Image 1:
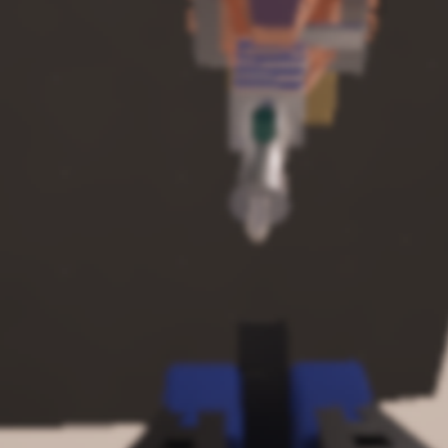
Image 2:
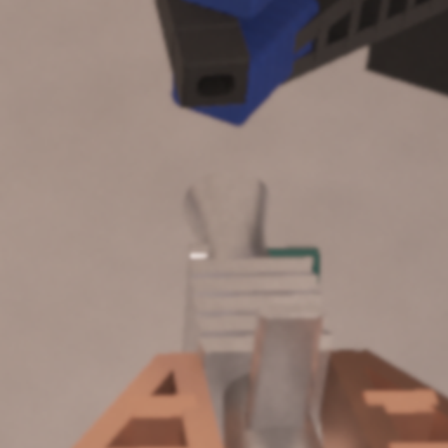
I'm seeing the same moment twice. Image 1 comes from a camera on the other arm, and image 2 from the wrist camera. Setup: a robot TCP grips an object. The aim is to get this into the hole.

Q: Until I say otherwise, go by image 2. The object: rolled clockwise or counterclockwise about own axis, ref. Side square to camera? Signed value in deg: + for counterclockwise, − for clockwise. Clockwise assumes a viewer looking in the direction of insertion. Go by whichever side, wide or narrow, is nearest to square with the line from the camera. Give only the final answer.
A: -13
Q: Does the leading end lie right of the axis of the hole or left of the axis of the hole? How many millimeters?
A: 2.0 mm left
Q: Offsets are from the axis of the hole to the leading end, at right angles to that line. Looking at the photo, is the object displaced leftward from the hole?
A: Yes
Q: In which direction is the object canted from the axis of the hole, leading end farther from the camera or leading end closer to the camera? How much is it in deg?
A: 7° farther
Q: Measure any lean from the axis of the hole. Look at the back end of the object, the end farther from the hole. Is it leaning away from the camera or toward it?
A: Toward it
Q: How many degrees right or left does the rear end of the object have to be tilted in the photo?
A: 2° right.
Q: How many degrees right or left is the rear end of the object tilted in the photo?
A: 2° left.
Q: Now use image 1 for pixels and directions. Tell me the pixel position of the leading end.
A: [256, 237]
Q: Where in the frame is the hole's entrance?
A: [261, 333]
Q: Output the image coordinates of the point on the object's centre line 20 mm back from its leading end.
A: [265, 130]
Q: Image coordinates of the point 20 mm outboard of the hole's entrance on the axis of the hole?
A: [256, 204]
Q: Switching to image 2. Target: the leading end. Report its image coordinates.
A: [220, 176]
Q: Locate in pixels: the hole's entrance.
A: [215, 85]
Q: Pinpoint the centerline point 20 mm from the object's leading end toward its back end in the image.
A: [242, 292]
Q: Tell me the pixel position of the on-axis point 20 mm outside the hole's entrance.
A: [247, 198]
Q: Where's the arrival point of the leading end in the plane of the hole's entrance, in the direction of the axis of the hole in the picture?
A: [196, 87]
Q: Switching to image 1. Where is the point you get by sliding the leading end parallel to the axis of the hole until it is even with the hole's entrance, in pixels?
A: [260, 341]
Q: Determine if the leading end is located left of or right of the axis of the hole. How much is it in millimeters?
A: 0.2 mm left
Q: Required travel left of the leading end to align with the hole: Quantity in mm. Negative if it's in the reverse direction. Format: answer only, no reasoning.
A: -0.2
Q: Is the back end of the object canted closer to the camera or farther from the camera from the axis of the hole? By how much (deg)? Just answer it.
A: 4° farther
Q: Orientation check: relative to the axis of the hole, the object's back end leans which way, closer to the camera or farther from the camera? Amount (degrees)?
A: 4° farther
